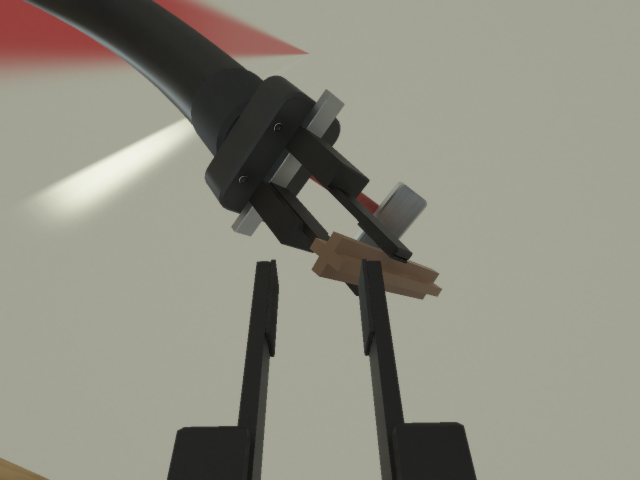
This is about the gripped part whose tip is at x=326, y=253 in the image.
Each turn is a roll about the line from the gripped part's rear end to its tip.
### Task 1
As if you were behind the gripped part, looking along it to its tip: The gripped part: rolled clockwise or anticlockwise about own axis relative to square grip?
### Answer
Clockwise
